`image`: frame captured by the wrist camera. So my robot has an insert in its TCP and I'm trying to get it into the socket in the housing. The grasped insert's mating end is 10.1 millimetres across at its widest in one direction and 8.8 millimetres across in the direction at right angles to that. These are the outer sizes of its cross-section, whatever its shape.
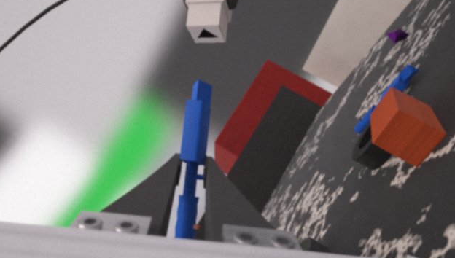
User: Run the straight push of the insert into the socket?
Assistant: Yes. It's lined up and straight, so guide it straight in.
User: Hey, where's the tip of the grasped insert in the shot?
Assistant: [201, 83]
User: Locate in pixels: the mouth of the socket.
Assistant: [206, 34]
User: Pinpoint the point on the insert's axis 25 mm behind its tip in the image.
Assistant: [196, 131]
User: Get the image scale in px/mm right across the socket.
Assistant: 1.9
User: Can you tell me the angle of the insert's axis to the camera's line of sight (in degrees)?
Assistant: 70.7
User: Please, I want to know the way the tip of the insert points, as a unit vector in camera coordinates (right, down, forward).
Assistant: [0.11, -0.97, 0.24]
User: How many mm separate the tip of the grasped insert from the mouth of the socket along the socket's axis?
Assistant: 27.1 mm
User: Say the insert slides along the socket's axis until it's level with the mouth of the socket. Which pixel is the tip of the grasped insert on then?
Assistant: [206, 34]
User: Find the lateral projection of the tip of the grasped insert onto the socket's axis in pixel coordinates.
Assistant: [201, 83]
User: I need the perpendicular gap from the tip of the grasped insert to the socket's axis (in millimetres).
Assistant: 0.1
